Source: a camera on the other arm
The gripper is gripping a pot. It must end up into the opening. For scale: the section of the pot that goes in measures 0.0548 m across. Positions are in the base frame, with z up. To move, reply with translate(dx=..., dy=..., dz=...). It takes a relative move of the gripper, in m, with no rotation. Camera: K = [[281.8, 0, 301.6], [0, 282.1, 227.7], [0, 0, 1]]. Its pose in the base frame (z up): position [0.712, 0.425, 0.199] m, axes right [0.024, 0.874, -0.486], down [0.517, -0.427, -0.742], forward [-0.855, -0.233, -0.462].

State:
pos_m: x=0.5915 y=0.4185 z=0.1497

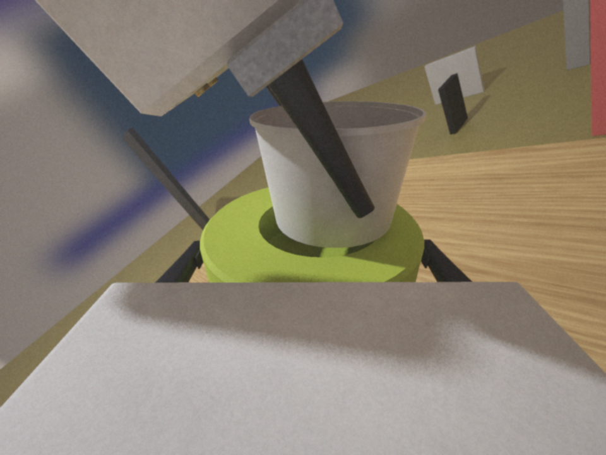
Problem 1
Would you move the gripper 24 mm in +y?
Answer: translate(dx=0.0000, dy=0.0240, dz=0.0000)
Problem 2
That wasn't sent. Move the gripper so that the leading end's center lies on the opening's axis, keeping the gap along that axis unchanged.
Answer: translate(dx=0.0004, dy=-0.0058, dz=0.0031)
